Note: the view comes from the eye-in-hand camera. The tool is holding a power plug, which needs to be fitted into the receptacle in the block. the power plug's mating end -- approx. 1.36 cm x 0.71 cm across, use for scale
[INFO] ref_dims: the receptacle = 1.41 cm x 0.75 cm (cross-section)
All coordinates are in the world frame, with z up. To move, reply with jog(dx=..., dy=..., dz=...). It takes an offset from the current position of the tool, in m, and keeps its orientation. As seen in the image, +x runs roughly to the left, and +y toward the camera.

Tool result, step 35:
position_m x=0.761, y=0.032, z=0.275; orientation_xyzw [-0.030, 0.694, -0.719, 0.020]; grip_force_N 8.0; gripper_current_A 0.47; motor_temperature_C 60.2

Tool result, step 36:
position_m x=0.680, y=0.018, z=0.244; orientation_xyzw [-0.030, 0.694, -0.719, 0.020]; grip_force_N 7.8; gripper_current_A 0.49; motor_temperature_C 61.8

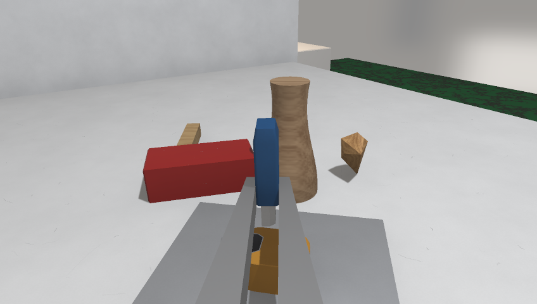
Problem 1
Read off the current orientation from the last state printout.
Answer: [-0.030, 0.694, -0.719, 0.020]

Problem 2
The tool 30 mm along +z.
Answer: jog(dx=0.000, dy=0.000, dz=0.030)
